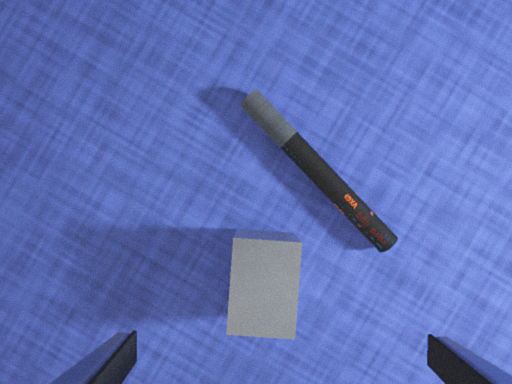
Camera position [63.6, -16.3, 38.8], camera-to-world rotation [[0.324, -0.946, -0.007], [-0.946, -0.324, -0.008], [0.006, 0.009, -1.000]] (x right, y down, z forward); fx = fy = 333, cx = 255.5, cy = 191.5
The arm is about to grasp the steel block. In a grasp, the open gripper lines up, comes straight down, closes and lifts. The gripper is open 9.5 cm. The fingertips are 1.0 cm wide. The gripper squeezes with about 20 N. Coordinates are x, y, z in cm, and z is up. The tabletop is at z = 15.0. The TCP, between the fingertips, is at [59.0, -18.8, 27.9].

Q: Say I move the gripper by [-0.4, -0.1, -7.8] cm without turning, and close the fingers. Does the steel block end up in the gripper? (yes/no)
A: no
